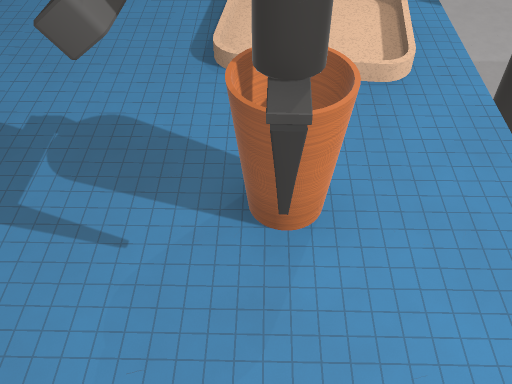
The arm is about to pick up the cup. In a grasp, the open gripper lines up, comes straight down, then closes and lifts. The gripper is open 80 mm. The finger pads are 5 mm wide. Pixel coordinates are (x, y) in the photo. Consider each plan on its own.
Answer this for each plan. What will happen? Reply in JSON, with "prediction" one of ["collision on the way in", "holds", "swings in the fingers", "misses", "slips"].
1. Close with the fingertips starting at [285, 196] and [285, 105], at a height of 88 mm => {"prediction": "holds"}
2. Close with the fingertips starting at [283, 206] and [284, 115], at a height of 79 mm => {"prediction": "holds"}
